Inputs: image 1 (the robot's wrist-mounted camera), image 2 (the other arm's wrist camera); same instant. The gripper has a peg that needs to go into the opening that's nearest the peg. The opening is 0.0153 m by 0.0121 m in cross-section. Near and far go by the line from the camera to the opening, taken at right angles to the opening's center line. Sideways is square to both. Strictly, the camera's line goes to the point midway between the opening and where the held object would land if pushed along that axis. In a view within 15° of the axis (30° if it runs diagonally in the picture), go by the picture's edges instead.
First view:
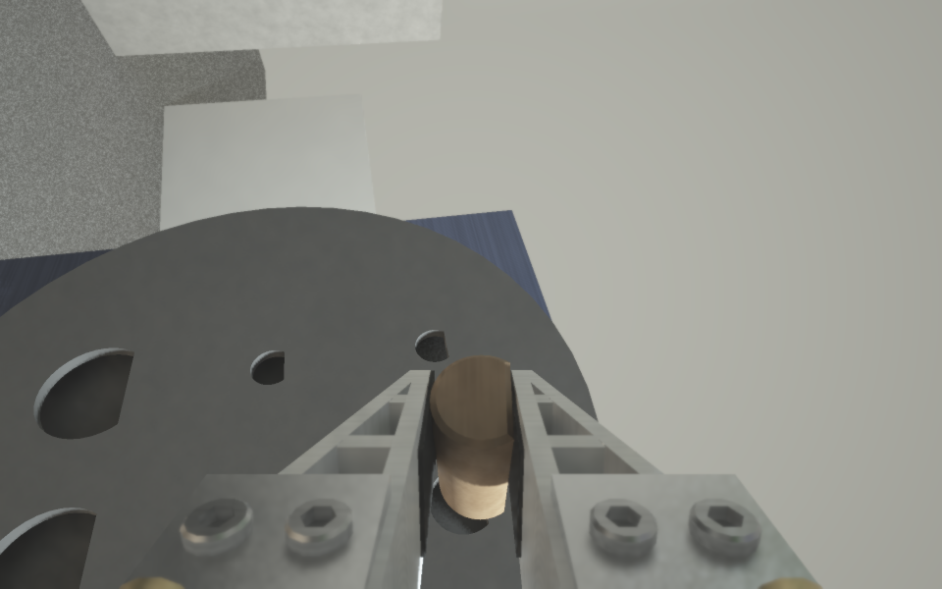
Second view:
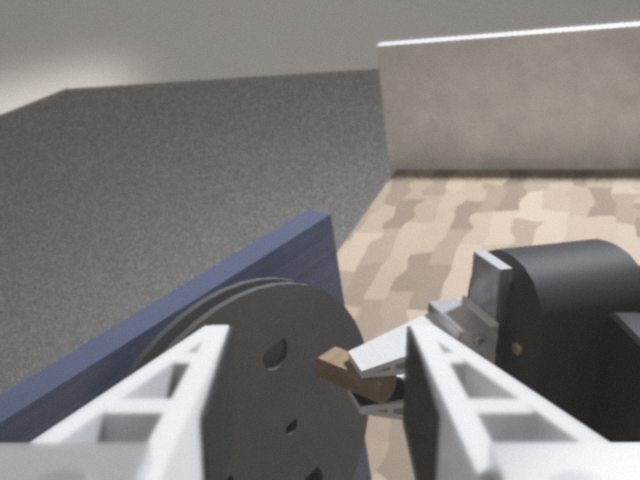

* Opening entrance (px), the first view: (463, 499)
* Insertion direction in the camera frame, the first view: [-0.04, 0.66, 0.75]
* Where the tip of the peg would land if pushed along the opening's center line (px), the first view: (474, 525)

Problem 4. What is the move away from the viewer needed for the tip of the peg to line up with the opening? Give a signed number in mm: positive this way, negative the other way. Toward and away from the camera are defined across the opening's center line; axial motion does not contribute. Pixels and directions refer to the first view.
5.5

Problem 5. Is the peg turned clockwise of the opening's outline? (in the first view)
Yes.

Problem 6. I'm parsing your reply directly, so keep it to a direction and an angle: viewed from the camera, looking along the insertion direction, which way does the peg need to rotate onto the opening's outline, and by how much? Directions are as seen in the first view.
counterclockwise 10.8°
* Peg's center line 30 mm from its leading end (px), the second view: (384, 384)
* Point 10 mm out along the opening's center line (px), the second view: (292, 360)

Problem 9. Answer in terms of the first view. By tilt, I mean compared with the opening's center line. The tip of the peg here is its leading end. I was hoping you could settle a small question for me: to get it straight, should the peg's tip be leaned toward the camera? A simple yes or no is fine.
Yes
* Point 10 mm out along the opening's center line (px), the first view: (464, 480)

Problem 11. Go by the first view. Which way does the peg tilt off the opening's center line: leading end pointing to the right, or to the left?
Right

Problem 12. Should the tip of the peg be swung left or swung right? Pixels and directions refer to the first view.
It should be swung left.
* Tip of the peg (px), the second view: (324, 360)
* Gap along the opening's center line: 23.8 mm
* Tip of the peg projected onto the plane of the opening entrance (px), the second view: (284, 343)
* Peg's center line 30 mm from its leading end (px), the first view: (482, 401)
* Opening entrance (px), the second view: (275, 353)
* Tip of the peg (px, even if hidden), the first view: (479, 479)
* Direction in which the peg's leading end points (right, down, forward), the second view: [-0.78, -0.21, 0.59]

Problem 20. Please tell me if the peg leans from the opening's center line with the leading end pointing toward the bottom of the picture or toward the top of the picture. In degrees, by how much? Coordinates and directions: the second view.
Up, 0.2°
